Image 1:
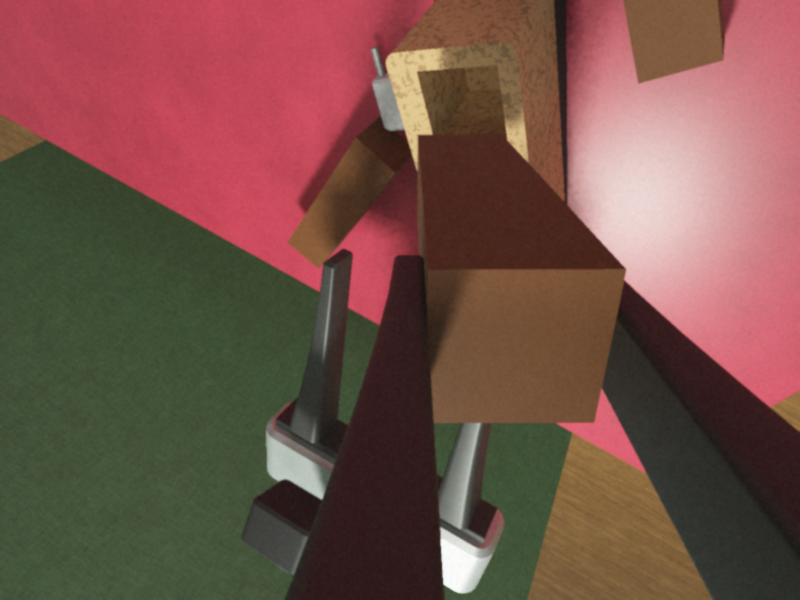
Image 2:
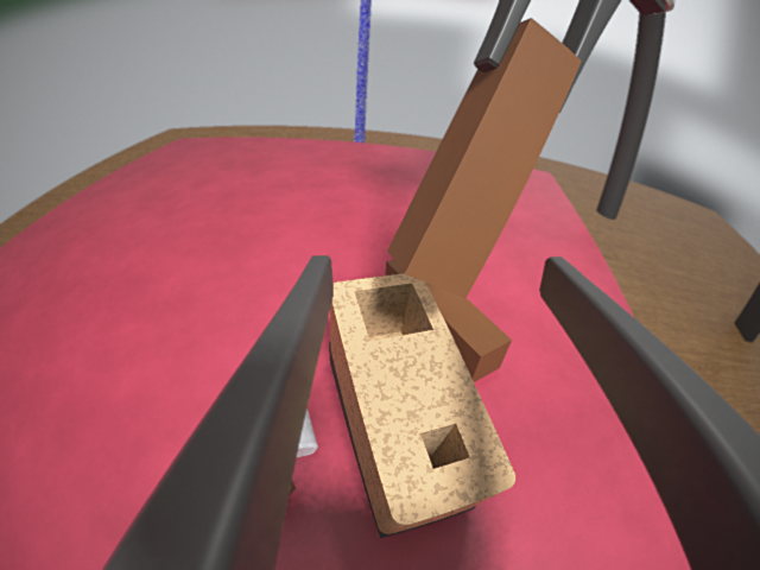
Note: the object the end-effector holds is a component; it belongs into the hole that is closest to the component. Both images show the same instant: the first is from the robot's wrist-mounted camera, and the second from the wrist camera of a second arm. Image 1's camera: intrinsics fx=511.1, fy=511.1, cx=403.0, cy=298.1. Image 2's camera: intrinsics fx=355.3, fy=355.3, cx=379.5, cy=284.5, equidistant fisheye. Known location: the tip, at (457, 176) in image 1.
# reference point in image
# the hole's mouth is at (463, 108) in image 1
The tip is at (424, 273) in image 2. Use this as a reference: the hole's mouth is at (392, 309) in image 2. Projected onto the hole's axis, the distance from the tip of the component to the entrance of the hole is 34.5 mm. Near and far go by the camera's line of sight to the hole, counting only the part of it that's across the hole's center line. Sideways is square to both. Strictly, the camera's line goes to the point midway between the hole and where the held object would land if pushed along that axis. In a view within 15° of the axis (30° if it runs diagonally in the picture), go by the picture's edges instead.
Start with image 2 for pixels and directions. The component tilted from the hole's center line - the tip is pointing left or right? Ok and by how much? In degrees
14.4° left
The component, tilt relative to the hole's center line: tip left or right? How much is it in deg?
14.4° left
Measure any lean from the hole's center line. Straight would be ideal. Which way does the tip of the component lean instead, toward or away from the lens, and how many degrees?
Toward the lens, 31.3°
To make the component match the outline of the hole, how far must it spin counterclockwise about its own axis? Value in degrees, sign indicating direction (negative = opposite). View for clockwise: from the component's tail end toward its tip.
10.6
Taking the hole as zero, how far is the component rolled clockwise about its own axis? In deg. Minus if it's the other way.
10.6
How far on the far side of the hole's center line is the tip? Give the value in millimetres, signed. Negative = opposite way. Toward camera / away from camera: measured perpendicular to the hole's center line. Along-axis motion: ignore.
-4.0
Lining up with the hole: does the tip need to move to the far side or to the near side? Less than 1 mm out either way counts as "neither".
Far side
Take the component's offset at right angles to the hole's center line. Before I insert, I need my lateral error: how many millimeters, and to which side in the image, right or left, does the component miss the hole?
11.5 mm, right
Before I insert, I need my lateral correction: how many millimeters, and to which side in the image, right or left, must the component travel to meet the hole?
11.5 mm, left
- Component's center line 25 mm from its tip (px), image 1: (464, 194)
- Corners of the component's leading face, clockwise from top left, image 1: (417, 134), (501, 134), (495, 215), (417, 215)
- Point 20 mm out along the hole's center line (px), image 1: (446, 135)
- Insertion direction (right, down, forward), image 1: [0.39, -0.74, 0.54]
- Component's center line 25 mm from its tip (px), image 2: (450, 225)
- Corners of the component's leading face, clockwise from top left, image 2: (387, 250), (440, 273), (465, 298), (404, 273)
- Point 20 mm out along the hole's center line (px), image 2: (397, 284)
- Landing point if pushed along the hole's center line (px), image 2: (412, 320)
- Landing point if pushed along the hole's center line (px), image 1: (485, 126)
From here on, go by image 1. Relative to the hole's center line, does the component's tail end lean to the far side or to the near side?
Near side
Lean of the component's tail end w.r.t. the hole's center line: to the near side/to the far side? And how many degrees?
32.9° to the near side
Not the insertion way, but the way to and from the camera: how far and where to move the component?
2.2 mm closer to the camera
